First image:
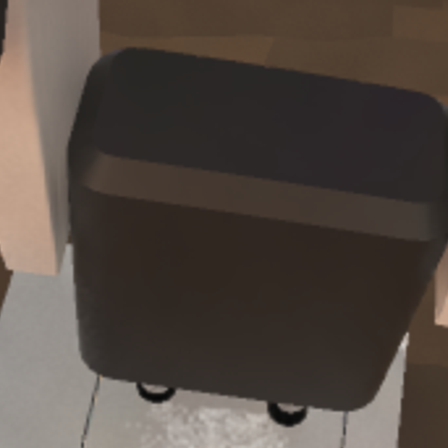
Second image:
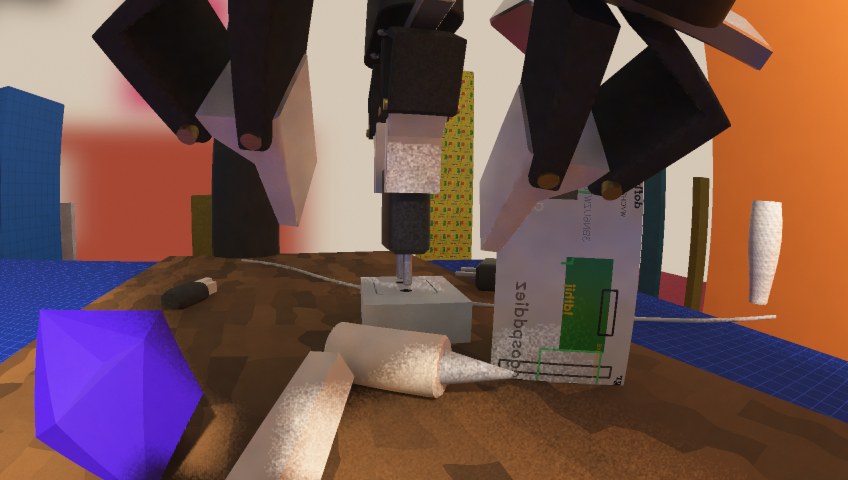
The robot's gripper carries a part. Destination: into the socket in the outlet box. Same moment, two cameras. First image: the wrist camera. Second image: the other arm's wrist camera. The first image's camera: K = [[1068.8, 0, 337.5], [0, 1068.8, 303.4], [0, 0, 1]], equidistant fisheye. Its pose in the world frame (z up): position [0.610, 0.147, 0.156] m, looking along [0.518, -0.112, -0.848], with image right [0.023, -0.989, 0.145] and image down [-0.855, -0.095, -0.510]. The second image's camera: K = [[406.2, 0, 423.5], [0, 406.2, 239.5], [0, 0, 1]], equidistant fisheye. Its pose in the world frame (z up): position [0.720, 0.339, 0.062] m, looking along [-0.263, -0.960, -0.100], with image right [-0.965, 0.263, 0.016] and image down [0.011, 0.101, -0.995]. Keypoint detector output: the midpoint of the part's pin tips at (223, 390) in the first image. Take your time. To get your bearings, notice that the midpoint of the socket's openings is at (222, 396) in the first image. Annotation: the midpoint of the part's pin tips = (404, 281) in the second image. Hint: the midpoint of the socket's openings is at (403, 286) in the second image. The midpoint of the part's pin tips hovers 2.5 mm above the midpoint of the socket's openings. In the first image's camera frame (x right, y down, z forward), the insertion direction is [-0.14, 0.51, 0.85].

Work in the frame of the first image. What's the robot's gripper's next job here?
Twist the part 3° clockwise, as seen from its rear end. Then guide it straight in.
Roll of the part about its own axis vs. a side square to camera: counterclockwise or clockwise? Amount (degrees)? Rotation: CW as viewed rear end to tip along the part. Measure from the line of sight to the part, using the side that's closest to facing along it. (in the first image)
Counterclockwise, 3°
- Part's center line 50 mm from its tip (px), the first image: (264, 173)
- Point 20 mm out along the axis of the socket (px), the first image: (230, 327)
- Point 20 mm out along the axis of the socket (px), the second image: (403, 246)
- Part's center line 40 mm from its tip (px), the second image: (404, 200)
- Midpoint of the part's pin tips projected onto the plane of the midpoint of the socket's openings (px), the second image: (403, 286)
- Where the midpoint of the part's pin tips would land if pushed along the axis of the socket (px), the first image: (222, 397)
